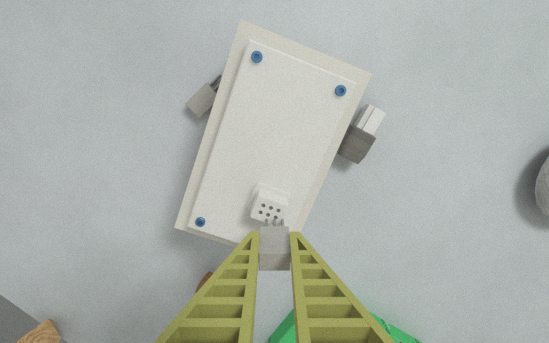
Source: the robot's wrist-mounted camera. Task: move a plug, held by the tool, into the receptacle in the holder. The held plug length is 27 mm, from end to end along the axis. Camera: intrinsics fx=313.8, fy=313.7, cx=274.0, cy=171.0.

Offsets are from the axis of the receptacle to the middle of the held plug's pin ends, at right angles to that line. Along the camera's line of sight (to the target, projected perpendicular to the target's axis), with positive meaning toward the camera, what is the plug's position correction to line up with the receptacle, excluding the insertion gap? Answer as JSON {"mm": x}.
{"mm": 5.5}

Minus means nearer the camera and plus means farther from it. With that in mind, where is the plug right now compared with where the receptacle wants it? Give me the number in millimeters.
+5.5 mm

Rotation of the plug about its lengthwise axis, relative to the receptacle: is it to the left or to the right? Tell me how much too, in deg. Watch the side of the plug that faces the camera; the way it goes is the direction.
21 deg left

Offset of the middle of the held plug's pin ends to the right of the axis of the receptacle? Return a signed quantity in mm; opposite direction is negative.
2.1

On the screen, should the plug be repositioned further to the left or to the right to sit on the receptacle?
It should be repositioned further to the left.

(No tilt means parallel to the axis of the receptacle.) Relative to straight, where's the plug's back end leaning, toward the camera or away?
It's leaning away from the camera.

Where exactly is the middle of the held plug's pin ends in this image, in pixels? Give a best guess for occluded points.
(274, 223)

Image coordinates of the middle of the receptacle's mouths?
(269, 211)

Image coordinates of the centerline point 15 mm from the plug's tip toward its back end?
(274, 243)

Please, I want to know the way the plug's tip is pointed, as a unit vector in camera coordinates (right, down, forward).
[0.00, -0.37, 0.93]

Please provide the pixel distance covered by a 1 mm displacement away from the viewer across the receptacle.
2.1

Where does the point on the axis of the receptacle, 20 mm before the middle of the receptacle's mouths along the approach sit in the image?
(269, 234)

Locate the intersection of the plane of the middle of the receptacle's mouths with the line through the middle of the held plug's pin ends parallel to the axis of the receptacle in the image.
(274, 223)

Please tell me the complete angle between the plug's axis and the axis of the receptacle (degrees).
5
